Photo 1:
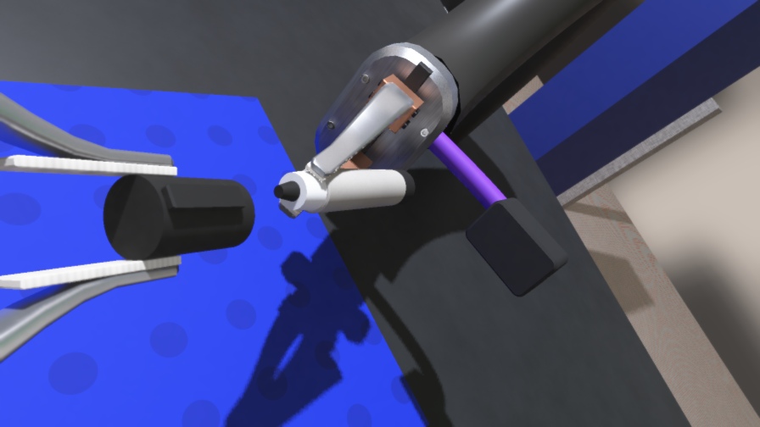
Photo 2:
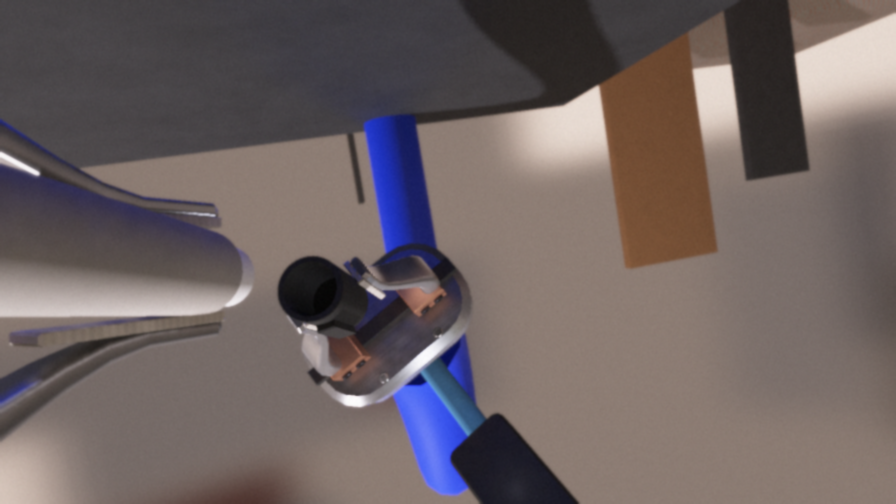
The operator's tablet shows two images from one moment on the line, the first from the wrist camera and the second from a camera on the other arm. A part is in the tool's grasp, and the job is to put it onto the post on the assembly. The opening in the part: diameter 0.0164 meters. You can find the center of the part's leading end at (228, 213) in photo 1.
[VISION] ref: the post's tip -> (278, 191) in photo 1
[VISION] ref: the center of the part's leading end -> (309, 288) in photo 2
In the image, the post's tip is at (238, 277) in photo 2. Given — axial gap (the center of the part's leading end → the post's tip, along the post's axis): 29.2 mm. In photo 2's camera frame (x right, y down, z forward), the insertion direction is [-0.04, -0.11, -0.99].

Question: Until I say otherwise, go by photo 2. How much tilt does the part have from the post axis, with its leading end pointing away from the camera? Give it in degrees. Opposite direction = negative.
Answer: 4
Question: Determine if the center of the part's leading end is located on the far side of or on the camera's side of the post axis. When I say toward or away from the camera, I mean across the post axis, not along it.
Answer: Camera's side
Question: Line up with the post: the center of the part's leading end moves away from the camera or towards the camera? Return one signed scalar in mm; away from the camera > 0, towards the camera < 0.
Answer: 9
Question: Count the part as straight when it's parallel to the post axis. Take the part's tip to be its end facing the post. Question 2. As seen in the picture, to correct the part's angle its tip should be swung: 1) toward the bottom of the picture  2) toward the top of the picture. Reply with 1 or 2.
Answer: 1
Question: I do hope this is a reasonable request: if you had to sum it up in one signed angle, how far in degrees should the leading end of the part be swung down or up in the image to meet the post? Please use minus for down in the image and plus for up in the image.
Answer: -6°
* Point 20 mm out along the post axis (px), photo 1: (234, 193)
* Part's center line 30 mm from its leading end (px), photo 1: (138, 217)
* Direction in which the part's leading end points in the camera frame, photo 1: [0.40, -0.03, 0.91]
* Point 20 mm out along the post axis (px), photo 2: (268, 282)
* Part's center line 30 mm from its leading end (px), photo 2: (338, 302)
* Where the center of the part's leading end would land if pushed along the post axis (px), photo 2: (274, 283)
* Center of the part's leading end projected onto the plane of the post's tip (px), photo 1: (294, 208)
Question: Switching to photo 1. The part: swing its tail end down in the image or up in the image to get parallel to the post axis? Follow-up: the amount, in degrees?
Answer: Down, 2°
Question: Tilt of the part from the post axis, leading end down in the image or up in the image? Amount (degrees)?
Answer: Down, 2°
